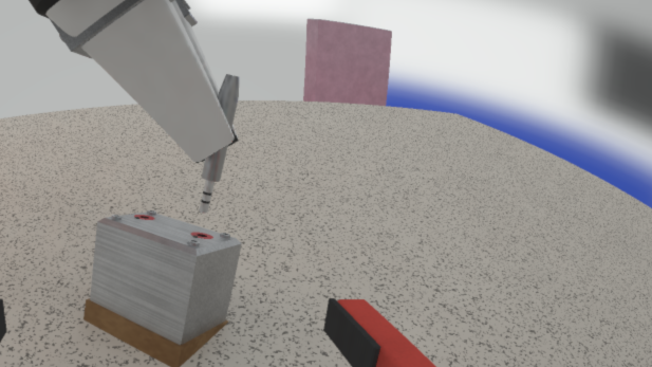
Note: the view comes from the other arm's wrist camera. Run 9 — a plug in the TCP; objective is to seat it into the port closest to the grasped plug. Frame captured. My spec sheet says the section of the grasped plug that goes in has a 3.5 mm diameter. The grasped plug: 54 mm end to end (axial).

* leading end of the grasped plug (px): (203, 212)
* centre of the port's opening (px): (201, 235)
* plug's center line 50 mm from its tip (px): (230, 86)
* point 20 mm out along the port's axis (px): (210, 186)
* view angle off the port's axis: 76°
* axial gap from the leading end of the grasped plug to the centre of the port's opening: 9.5 mm
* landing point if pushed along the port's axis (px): (199, 235)
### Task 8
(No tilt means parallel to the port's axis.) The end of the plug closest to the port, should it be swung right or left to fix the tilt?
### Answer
It should be swung right.
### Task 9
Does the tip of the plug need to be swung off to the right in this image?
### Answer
Yes.
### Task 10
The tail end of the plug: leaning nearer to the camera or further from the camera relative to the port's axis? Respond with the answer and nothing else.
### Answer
nearer
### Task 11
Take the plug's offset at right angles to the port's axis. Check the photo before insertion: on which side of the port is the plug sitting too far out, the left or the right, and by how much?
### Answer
The left, 1.1 mm
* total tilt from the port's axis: 9°
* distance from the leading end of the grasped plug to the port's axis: 1.1 mm
